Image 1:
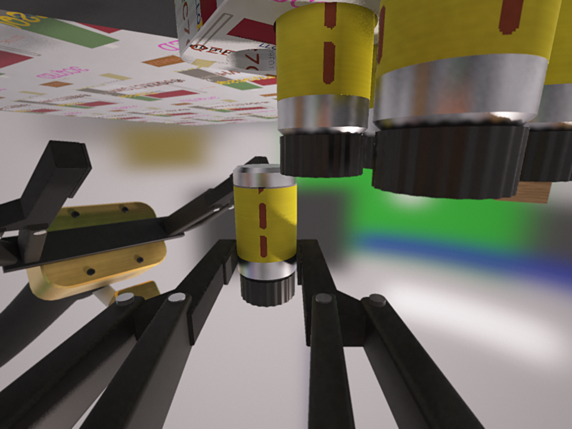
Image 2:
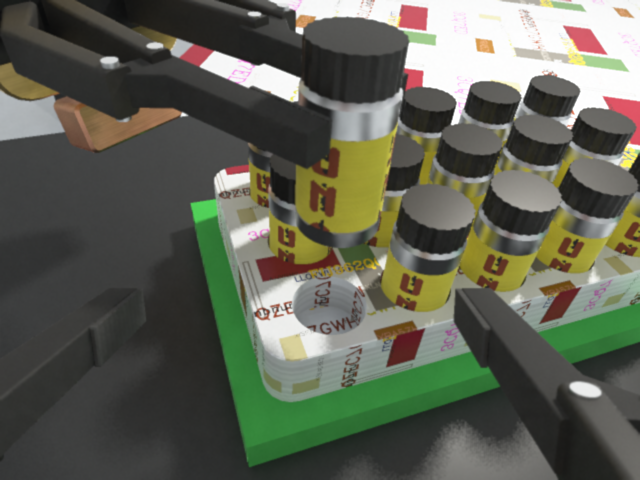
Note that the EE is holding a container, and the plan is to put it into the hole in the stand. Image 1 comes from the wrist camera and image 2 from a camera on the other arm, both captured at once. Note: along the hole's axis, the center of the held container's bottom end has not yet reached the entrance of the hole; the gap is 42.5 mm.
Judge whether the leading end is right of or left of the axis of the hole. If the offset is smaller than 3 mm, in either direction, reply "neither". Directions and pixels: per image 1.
neither

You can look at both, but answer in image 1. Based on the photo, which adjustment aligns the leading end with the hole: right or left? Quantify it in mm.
0.0 mm

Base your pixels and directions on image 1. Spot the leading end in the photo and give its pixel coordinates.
(264, 165)

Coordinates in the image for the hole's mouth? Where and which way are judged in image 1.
(262, 61)

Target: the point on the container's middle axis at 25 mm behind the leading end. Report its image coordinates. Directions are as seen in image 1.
(266, 219)

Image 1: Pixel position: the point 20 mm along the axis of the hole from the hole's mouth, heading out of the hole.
(263, 112)

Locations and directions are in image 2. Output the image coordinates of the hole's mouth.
(329, 304)

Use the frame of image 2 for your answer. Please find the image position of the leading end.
(336, 223)

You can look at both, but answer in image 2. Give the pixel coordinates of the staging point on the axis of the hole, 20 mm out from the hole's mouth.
(333, 269)

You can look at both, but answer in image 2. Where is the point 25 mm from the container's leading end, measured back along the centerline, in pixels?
(343, 161)

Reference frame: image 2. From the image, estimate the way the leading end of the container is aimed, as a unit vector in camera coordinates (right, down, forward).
[-0.07, 0.73, 0.68]

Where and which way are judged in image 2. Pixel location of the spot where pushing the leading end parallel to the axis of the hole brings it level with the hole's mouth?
(328, 303)

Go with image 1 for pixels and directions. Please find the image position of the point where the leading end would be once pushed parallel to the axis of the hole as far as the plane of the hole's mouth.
(262, 60)
